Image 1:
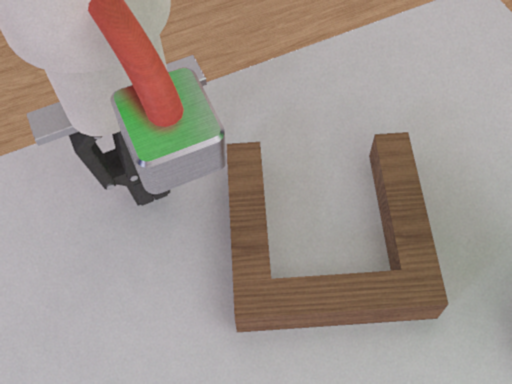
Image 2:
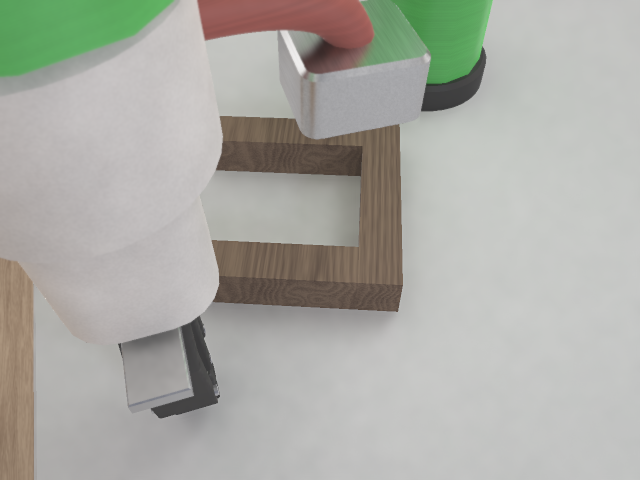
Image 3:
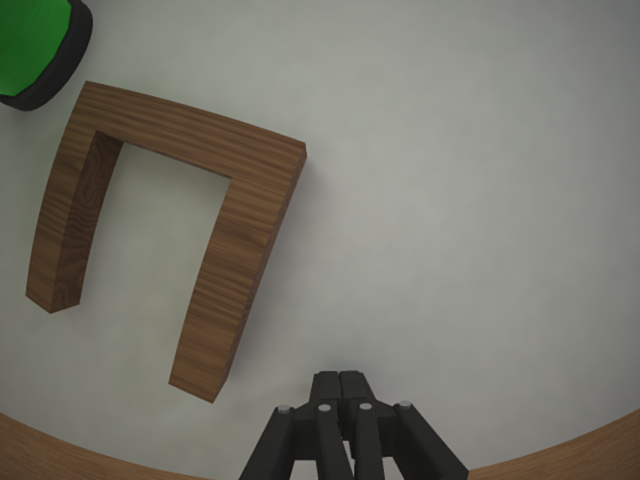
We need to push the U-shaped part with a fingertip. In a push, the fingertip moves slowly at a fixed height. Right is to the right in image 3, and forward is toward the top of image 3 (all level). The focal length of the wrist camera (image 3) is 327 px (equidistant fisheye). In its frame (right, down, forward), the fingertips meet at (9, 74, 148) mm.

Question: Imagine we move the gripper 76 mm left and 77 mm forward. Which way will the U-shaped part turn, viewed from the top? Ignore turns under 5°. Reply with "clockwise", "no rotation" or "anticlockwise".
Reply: no rotation

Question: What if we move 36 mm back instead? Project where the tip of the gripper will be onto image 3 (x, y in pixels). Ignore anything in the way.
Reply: (337, 448)
